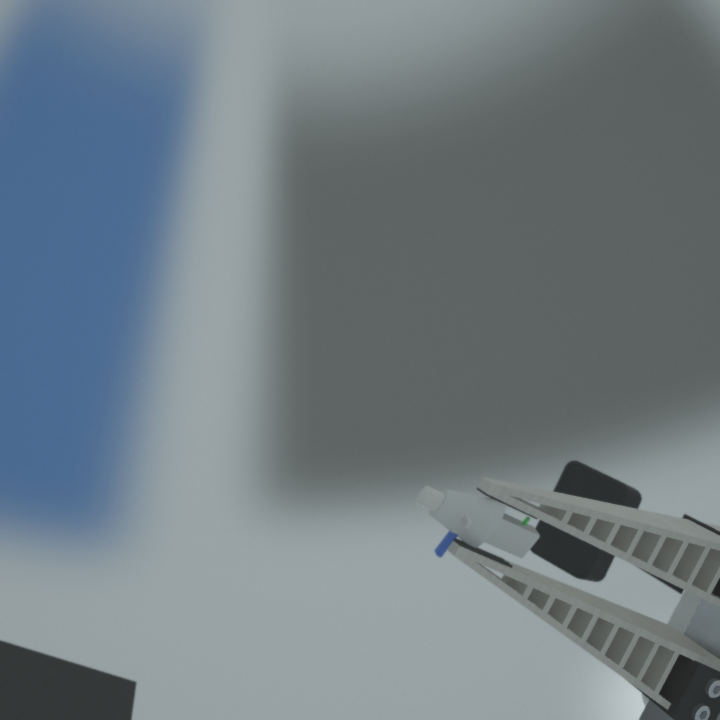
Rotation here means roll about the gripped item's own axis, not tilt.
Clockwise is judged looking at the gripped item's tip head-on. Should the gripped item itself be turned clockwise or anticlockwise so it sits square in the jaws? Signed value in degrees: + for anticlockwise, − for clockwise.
15.4
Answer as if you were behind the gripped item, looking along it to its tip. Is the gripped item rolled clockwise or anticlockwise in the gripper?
anticlockwise
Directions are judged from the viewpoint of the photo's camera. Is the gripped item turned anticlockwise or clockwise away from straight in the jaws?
clockwise
